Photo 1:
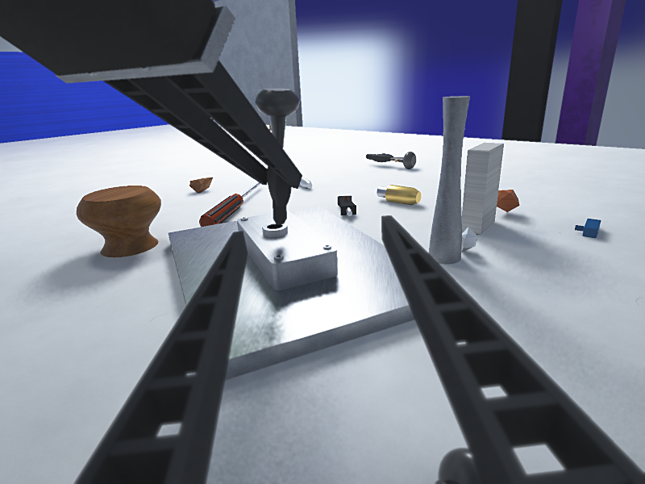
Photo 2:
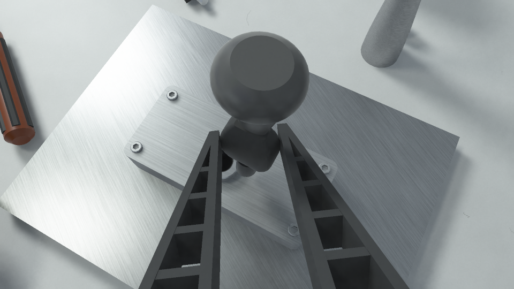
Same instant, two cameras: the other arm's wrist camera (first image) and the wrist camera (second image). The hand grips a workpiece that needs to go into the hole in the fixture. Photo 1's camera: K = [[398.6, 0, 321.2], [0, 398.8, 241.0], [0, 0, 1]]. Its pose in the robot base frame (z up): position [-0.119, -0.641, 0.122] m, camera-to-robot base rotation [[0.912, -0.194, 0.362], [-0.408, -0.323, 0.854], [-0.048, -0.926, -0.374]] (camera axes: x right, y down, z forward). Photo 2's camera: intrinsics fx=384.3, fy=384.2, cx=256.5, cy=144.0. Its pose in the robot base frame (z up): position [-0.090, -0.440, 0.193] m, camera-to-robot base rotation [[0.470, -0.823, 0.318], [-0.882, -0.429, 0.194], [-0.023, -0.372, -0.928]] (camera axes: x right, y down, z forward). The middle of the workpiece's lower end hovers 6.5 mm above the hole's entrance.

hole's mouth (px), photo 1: (274, 226)
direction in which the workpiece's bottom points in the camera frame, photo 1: [-0.02, 0.90, 0.43]
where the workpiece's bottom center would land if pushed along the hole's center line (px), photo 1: (280, 232)
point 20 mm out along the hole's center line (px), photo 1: (272, 197)
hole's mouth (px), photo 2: (221, 160)
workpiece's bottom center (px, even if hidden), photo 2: (246, 169)
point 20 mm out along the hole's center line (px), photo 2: (215, 143)
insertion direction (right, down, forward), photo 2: [0.02, 0.37, 0.93]
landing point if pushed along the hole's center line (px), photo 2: (246, 173)
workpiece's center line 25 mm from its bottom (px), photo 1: (279, 185)
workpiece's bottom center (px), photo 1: (280, 222)
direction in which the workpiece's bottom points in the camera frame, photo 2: [-0.07, 0.37, 0.93]

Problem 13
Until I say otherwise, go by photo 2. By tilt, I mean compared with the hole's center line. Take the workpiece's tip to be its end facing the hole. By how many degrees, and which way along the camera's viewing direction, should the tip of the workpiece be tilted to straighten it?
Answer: 2° toward the camera

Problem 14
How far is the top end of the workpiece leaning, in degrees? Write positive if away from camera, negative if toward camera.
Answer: -2°

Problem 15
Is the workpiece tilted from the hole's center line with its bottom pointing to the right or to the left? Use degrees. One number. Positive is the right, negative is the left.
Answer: -5
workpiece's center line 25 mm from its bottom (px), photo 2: (249, 147)

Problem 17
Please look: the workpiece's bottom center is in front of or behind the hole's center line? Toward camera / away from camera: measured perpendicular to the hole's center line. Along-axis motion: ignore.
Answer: in front

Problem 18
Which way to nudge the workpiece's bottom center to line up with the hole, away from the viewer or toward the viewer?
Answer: away

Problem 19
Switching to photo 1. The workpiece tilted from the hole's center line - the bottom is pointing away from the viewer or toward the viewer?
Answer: away

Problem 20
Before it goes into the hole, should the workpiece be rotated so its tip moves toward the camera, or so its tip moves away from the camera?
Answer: It should be rotated so its tip moves toward the camera.

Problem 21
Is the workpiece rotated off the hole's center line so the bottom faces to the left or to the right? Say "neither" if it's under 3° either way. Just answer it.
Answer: left
